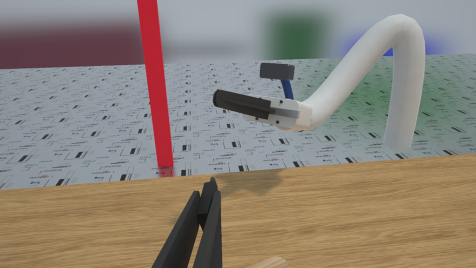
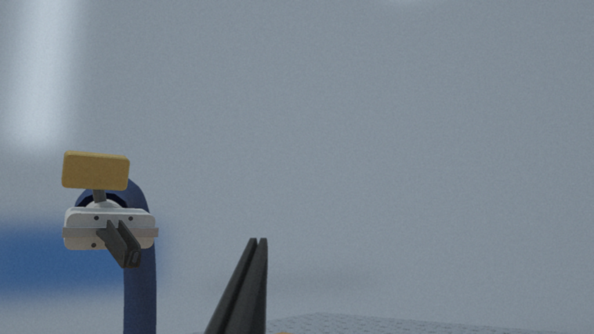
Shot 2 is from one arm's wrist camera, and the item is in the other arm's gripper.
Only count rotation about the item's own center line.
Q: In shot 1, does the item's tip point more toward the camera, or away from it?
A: Away
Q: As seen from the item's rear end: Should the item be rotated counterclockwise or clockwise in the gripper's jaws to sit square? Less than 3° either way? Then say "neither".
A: Clockwise
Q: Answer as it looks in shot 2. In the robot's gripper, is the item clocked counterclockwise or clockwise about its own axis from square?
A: Clockwise
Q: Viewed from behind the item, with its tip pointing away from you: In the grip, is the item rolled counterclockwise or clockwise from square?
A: Counterclockwise
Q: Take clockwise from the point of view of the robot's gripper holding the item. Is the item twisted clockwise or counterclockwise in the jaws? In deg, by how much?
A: Counterclockwise, 15°
